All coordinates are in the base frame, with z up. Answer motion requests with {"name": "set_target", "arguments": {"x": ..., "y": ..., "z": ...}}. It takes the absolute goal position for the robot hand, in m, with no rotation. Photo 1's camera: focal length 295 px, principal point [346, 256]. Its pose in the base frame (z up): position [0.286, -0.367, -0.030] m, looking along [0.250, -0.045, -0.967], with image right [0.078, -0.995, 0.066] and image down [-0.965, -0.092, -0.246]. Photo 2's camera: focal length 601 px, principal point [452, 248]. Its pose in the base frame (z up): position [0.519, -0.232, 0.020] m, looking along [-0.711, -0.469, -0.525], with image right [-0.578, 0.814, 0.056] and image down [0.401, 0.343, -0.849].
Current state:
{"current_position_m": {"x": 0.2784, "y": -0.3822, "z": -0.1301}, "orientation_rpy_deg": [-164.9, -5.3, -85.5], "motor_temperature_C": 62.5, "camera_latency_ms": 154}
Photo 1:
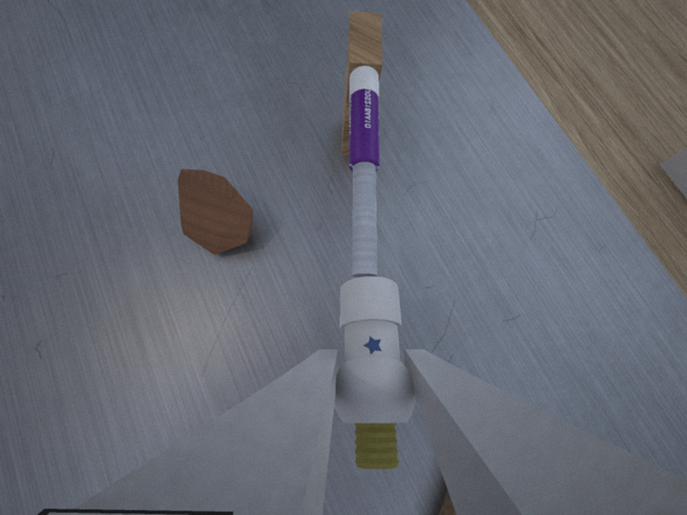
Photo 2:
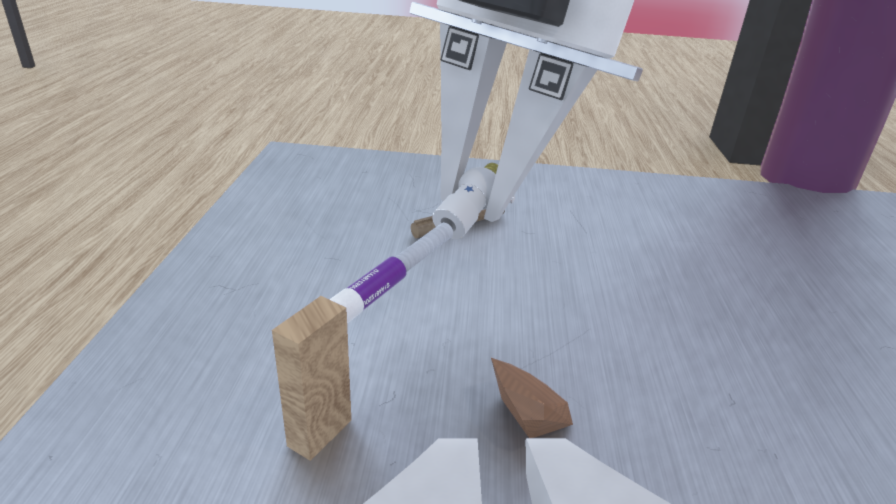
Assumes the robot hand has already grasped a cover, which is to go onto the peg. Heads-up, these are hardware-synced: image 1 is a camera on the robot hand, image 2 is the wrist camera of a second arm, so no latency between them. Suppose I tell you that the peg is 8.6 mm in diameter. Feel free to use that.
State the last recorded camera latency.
154 ms
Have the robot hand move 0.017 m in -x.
{"name": "set_target", "arguments": {"x": 0.2614, "y": -0.3822, "z": -0.1301}}
